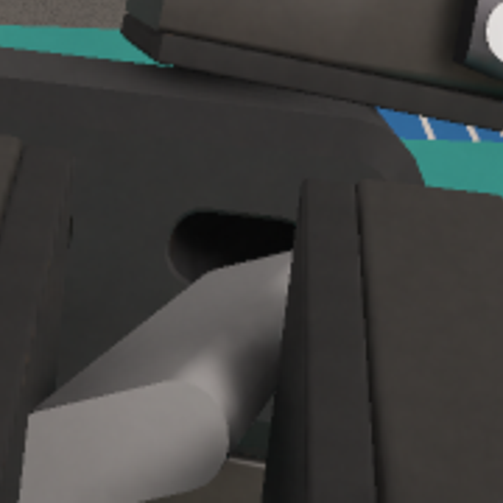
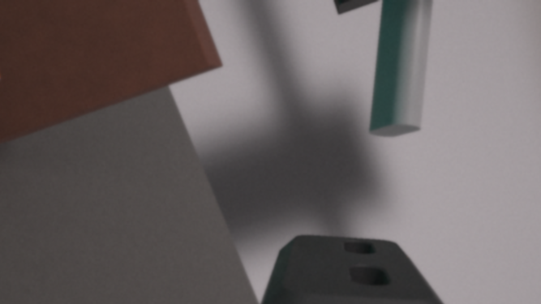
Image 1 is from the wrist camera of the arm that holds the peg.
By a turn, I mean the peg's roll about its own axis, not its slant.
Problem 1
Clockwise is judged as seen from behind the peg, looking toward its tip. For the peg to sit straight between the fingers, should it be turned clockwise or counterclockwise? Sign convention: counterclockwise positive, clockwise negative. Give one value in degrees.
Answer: -21

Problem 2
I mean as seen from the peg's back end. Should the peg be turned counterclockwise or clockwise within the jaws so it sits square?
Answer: Clockwise

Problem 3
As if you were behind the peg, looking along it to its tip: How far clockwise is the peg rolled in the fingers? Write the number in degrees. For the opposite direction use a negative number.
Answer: -21
